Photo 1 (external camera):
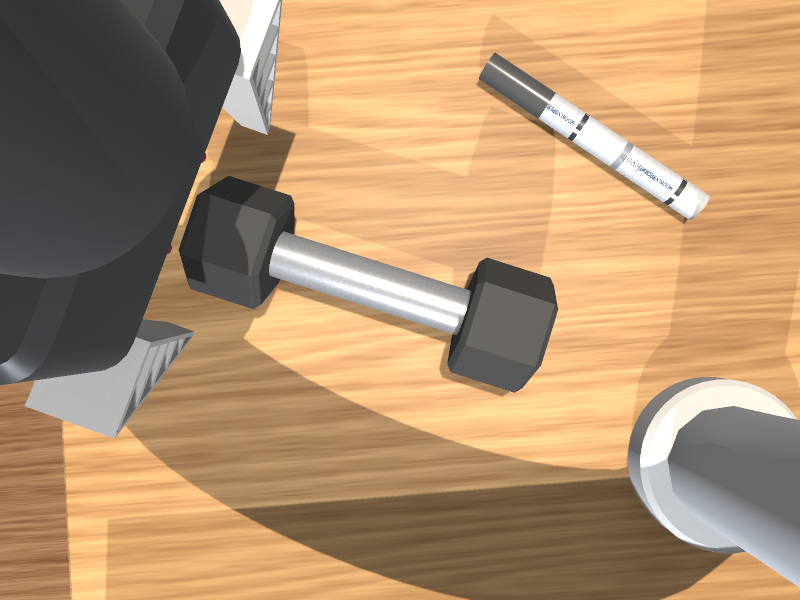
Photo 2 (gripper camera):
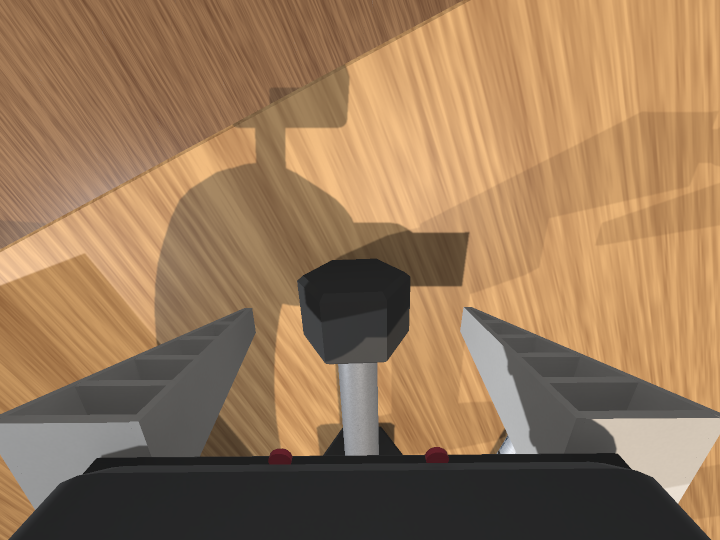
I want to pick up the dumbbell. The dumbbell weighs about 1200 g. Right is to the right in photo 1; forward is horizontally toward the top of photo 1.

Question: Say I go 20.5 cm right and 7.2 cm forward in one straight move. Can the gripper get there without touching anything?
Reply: Yes
